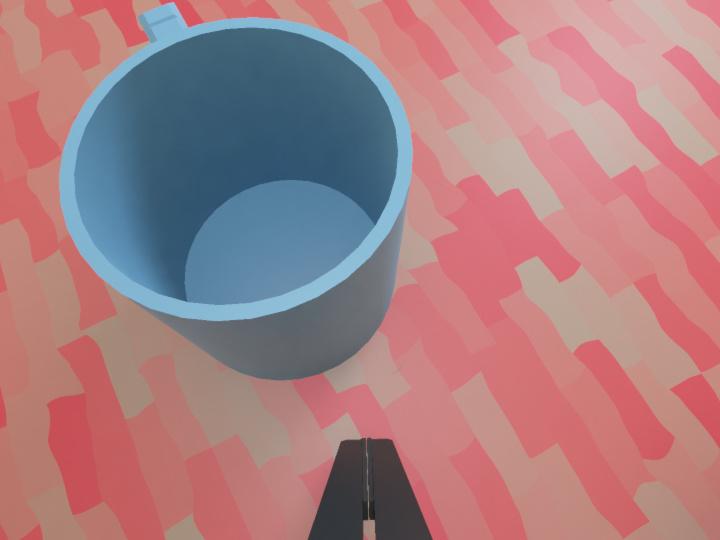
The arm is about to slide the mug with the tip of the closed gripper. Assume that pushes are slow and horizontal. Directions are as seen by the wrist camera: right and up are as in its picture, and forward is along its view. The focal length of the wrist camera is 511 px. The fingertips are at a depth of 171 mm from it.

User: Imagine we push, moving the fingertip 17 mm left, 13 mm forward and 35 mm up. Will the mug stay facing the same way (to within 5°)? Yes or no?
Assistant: Yes
